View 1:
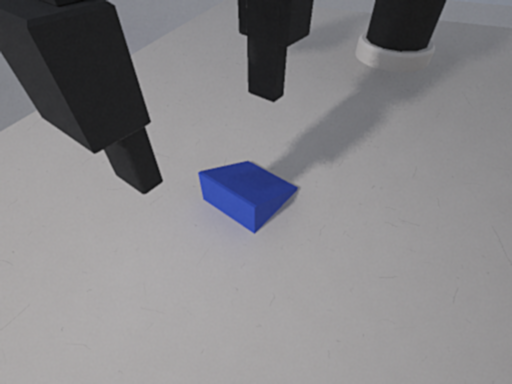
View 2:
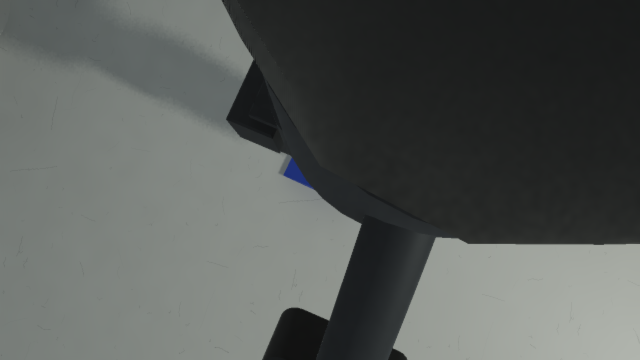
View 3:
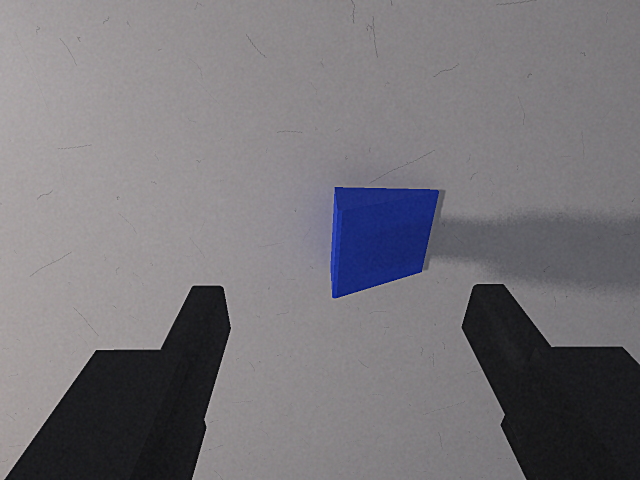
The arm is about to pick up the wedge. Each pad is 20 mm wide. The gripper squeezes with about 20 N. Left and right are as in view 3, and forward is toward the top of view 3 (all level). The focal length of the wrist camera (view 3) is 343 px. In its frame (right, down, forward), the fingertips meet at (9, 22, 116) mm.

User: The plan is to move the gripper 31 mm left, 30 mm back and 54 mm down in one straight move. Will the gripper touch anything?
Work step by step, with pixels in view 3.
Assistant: Path of the gripper's tip: (347, 305) to (277, 279)
Height above the table: 63 mm to 9 mm
After 58 mm, a finger hits the wedge at (371, 267).
Answer: Yes.

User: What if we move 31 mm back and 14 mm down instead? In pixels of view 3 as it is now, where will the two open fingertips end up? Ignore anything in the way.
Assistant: (246, 339) and (436, 338)

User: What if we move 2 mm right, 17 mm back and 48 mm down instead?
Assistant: (259, 266) and (424, 265)
